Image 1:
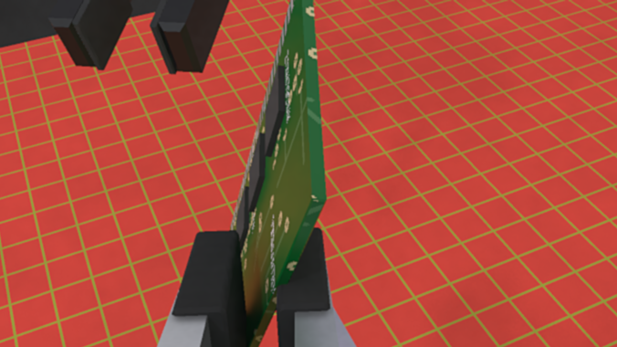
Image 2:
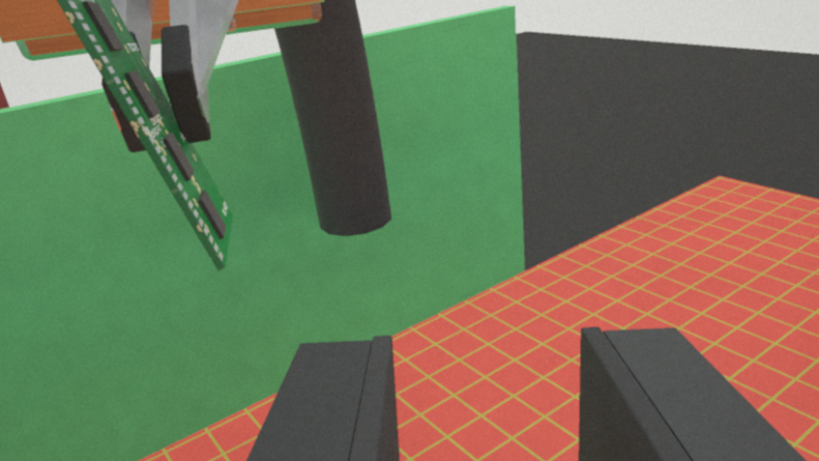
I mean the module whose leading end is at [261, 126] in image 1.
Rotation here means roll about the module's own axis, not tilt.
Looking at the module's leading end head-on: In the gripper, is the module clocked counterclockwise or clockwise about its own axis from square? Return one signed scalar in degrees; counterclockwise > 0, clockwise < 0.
16
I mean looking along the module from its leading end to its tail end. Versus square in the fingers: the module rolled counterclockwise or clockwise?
Counterclockwise
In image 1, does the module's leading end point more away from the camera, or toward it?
Away
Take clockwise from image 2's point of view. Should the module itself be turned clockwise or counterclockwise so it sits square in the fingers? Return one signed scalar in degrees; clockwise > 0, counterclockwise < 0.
16
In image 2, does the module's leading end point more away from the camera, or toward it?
Toward
